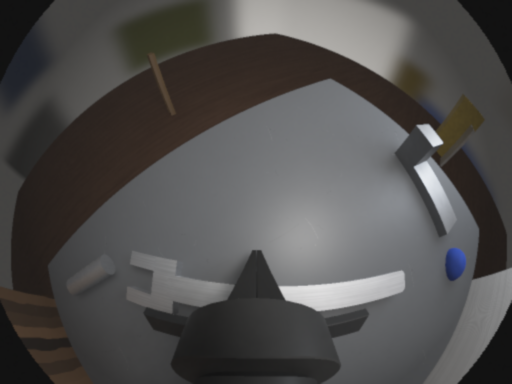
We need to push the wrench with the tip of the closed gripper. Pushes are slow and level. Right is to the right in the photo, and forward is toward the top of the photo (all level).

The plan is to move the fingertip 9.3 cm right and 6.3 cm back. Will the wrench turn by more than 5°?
Yes

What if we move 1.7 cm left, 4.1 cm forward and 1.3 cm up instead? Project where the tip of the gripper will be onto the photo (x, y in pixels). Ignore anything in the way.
(237, 208)

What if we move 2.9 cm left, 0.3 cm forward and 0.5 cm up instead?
(224, 251)
